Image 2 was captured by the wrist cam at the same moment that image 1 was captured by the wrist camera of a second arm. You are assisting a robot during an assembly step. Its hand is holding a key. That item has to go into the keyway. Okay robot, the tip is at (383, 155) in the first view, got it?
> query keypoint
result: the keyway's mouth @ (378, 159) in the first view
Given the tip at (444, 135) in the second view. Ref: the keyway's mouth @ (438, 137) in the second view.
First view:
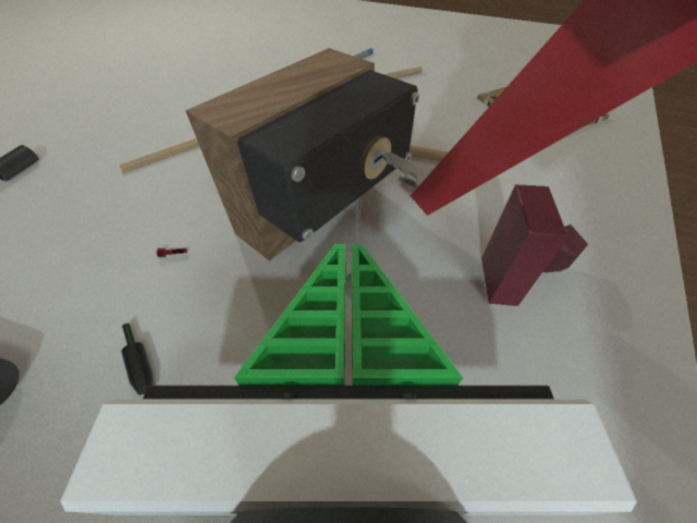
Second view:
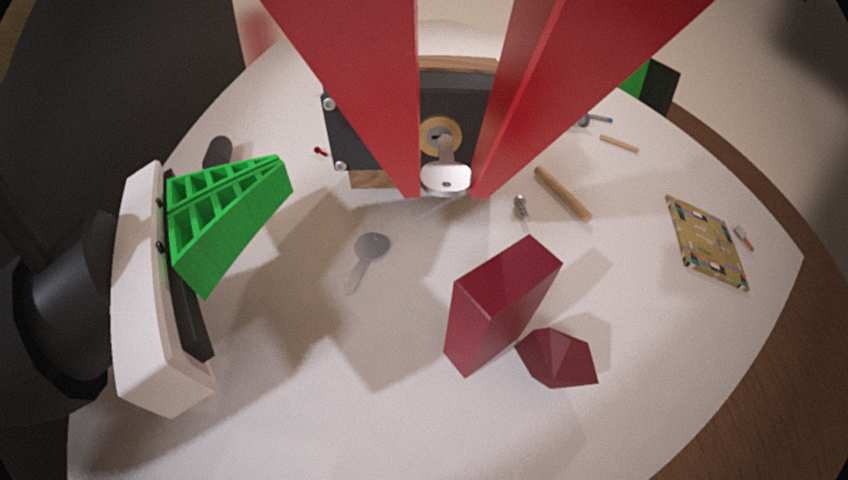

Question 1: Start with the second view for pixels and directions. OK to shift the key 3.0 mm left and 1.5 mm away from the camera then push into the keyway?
Not yet. Swing the key's back end 2° right, pivoting on its tip. Then make that move, and push it straight in.

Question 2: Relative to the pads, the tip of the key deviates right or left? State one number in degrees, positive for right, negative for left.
2
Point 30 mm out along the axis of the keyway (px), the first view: (422, 180)
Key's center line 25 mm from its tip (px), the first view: (418, 174)
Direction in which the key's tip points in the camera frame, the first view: [-0.72, -0.55, 0.42]
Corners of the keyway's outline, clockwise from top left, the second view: (431, 135), (446, 135), (446, 139), (431, 139)
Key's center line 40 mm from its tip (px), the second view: (446, 182)
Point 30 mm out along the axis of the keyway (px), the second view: (441, 168)
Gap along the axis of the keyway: 1.5 mm
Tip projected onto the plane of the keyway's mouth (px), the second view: (444, 134)
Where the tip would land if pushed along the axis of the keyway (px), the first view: (381, 154)
